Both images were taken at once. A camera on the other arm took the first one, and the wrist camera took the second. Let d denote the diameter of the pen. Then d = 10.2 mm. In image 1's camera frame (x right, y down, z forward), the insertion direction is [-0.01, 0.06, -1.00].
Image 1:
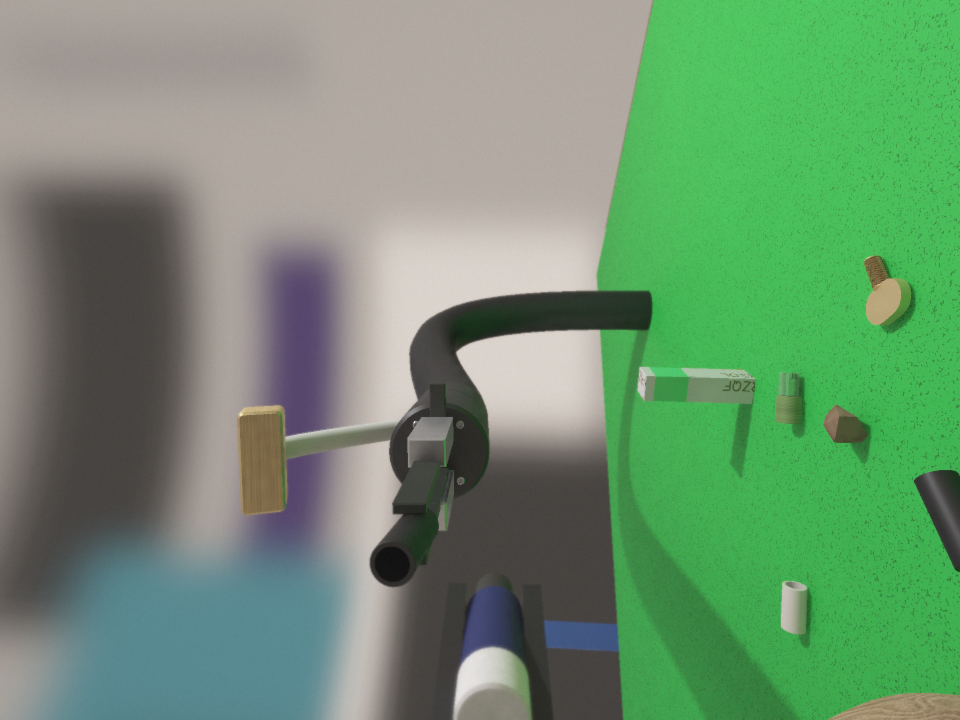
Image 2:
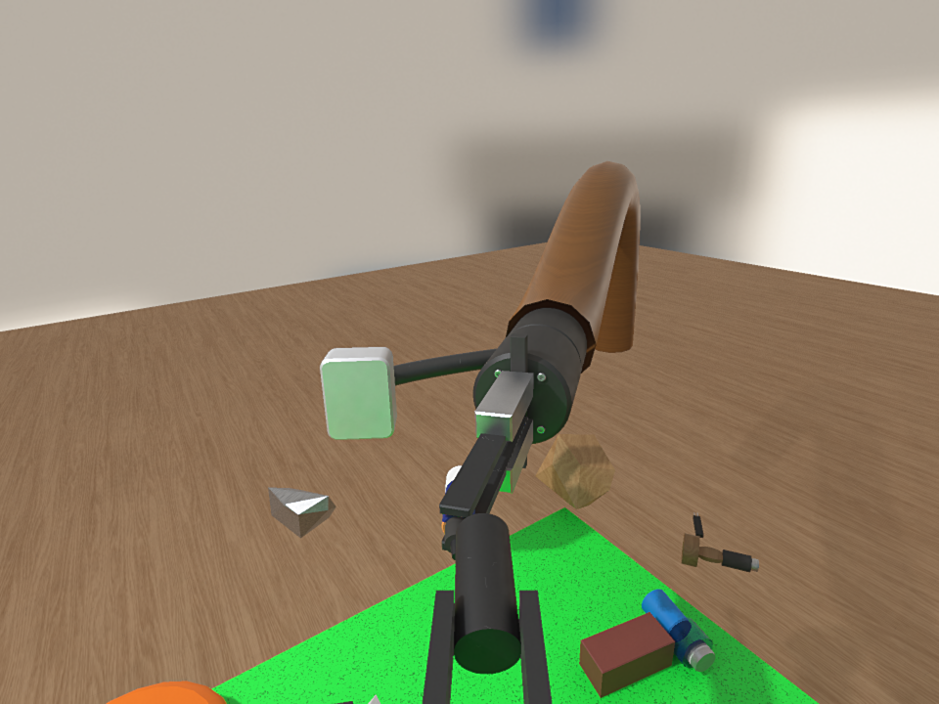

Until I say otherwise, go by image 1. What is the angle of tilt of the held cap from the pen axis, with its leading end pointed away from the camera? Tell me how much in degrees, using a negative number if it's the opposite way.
0

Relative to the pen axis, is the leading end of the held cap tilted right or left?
Left

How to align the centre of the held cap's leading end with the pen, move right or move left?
Right

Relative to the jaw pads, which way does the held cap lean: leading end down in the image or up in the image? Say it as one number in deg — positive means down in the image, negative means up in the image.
-2

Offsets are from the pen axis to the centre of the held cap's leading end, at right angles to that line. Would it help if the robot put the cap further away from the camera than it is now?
No
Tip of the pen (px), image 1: [494, 577]
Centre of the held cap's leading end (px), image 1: [392, 564]
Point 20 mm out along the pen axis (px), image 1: [495, 546]
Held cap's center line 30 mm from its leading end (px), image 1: [415, 530]
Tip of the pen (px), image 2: [456, 557]
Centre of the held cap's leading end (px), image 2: [482, 533]
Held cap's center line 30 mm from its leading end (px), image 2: [486, 627]
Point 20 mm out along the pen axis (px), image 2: [453, 600]
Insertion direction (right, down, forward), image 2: [0.00, -0.33, 0.94]
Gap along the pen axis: 29 mm
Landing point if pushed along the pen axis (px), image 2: [482, 477]
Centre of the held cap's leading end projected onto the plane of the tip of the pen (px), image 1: [370, 612]

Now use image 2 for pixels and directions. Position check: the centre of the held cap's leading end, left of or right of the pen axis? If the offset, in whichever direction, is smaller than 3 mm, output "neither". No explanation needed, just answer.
Right

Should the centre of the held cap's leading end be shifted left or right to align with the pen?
Left

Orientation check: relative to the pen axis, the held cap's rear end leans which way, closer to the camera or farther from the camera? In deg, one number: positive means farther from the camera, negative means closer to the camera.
+5

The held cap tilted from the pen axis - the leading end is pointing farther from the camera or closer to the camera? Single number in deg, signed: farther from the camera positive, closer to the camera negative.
-5
